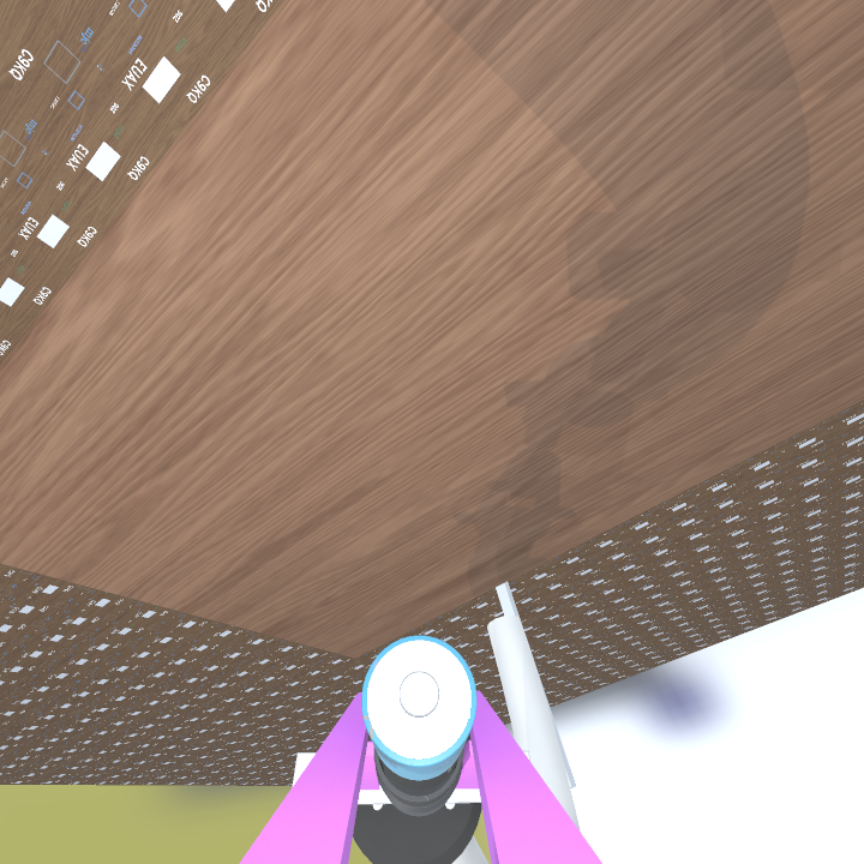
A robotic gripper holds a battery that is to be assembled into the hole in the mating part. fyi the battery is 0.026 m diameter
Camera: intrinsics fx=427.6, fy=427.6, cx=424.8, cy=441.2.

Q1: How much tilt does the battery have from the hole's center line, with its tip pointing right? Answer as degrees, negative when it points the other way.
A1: 0
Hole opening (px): [418, 742]
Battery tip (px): [419, 736]
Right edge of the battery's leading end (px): [461, 736]
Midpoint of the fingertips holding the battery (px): [419, 698]
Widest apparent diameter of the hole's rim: 100 px
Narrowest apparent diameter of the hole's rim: 82 px
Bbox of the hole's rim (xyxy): [377, 696, 459, 795]
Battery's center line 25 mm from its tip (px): [419, 718]
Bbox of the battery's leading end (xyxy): [377, 689, 461, 790]
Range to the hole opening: 17.5 cm
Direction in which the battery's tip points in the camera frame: [-0.01, 0.69, 0.73]

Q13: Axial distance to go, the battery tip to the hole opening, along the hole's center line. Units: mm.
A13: Can't tell exactly from nearly end-on: roughly 0 to 18 mm. A side view would help.
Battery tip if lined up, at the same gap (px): [418, 735]
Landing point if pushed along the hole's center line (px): [419, 744]
